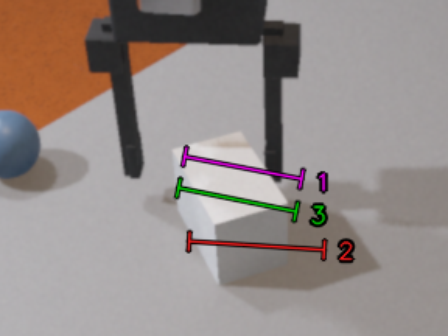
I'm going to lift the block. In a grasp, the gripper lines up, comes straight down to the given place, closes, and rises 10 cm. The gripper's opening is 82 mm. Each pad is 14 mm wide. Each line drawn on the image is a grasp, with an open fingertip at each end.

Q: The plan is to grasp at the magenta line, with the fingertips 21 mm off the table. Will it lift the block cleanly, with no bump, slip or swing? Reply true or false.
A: false
